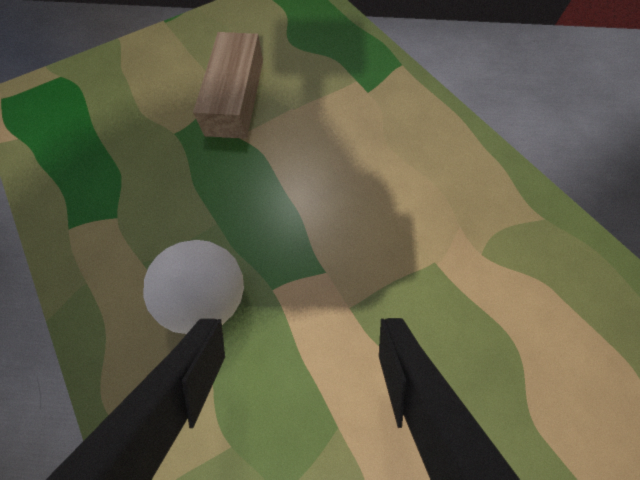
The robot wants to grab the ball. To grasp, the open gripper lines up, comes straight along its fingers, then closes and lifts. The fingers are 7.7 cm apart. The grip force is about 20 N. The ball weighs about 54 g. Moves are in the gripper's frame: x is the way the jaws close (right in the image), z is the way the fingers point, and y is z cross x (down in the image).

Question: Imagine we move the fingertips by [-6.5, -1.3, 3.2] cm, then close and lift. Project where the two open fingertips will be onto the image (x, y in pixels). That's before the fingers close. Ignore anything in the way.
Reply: [126, 286] and [258, 285]

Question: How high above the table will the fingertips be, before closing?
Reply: 3.5 cm

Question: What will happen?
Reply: It's held firmly, and lifts cleanly.

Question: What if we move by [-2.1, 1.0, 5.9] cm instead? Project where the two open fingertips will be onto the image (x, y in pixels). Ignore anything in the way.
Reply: [219, 300] and [332, 300]

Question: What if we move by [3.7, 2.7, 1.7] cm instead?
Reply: [301, 362] and [436, 361]

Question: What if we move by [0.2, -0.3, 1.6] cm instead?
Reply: [235, 315] and [377, 314]

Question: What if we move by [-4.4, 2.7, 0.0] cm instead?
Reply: [143, 383] and [291, 383]

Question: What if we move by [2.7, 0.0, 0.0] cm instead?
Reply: [277, 338] and [433, 337]

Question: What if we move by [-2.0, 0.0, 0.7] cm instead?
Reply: [189, 329] and [338, 329]

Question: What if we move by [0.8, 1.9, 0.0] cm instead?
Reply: [242, 369] and [393, 369]

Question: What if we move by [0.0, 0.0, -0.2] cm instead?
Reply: [222, 340] and [380, 340]
